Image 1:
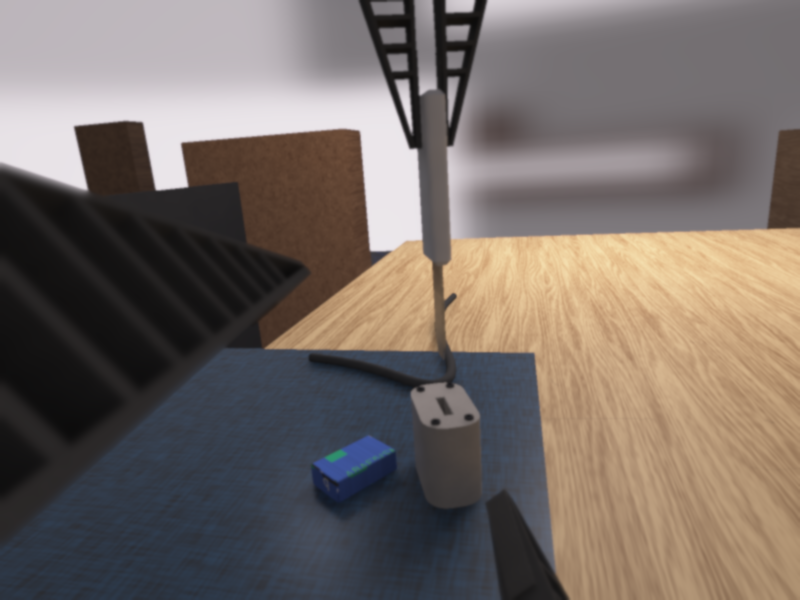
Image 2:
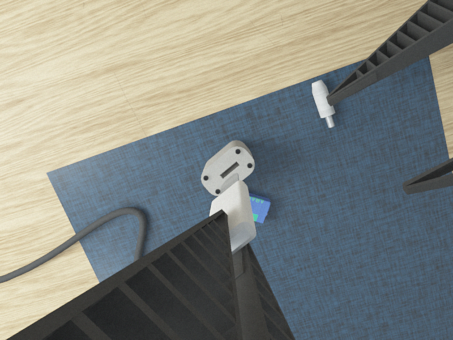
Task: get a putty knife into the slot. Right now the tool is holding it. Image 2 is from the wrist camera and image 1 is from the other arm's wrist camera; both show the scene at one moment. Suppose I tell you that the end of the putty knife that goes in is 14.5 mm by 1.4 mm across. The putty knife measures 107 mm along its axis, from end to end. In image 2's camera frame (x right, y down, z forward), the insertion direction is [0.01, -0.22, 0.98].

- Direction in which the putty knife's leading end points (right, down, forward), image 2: [0.01, -0.22, 0.98]
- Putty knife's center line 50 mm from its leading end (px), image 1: x=436, y=241
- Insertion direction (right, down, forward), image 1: [0.07, 0.96, 0.26]
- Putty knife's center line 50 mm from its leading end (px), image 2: x=229, y=199
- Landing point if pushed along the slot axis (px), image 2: x=229, y=170
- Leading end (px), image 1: x=441, y=356
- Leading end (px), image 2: x=229, y=177
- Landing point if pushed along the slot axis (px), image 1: x=444, y=405
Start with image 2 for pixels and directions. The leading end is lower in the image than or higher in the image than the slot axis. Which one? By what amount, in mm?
0 mm
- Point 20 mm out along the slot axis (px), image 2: x=229, y=176
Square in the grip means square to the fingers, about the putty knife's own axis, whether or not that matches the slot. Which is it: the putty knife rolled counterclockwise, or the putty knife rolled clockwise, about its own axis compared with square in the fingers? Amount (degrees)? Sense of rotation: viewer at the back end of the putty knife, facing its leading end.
0°
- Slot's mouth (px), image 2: x=229, y=170
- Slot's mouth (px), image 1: x=444, y=405
